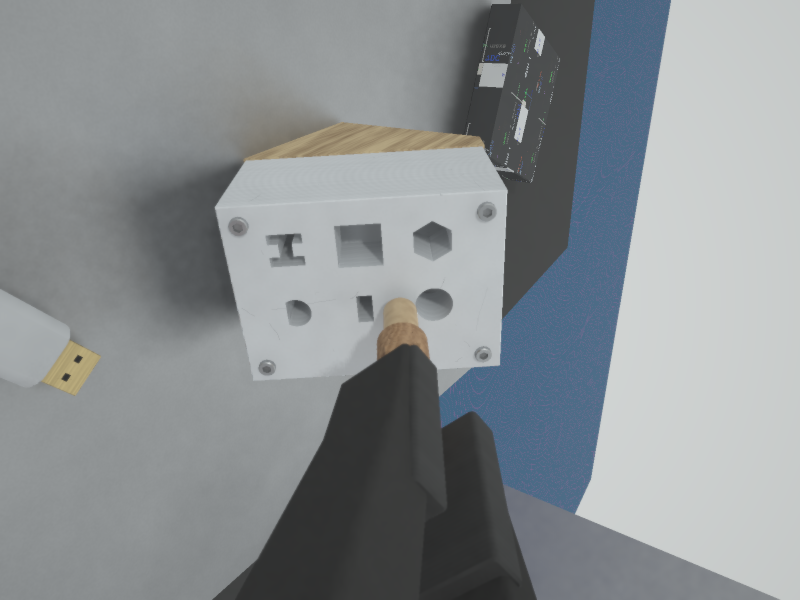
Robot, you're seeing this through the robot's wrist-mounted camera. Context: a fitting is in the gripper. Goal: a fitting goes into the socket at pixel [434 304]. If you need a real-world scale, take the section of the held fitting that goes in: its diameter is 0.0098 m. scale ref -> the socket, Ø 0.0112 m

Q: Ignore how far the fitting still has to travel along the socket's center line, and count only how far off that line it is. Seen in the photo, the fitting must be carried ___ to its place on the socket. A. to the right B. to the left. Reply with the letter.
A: A
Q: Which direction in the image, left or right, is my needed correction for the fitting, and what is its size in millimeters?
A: Right, 10.2 mm
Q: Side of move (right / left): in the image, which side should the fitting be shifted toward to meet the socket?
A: Right
